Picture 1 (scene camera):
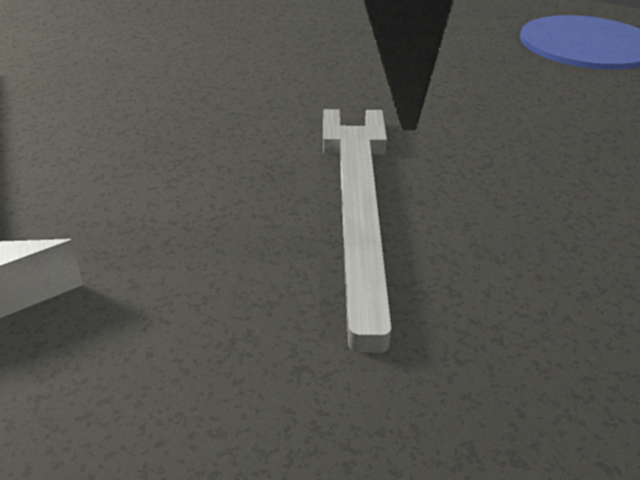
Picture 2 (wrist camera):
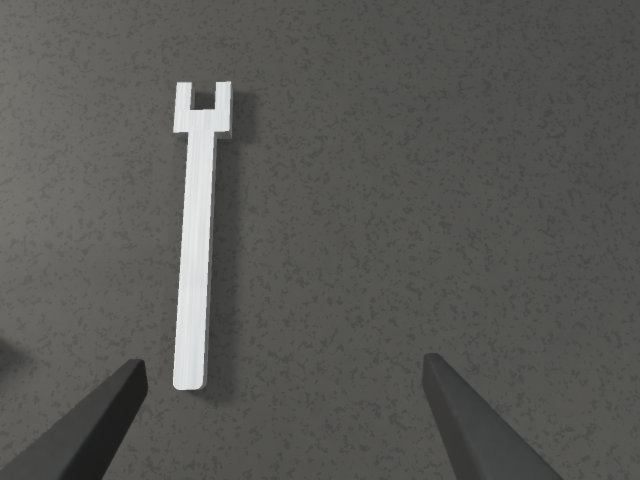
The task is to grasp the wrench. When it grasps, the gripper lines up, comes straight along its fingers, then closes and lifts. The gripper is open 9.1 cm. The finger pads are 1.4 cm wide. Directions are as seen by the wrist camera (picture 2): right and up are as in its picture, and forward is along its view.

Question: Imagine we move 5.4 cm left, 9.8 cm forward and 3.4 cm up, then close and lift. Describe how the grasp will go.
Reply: It's held firmly, and lifts cleanly.

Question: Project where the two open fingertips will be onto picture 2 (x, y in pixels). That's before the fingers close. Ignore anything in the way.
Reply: (114, 259) and (283, 256)

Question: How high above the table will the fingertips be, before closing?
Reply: 0.9 cm
